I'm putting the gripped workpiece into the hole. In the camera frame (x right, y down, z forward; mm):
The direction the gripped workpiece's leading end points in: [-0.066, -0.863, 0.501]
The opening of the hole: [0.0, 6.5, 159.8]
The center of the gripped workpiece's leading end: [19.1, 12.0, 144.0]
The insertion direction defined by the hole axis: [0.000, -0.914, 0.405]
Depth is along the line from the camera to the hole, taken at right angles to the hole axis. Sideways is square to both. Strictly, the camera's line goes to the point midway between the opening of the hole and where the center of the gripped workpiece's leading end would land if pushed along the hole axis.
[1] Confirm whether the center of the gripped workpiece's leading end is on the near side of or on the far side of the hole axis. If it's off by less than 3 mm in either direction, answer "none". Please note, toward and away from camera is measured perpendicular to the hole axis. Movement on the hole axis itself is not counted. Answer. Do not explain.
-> Near side
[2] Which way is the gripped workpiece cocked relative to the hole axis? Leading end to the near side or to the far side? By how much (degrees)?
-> Far side, 6°
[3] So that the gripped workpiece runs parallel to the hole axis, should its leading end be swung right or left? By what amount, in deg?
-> Right, 4°
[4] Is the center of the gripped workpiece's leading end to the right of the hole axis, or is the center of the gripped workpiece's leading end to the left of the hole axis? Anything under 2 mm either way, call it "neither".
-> Right
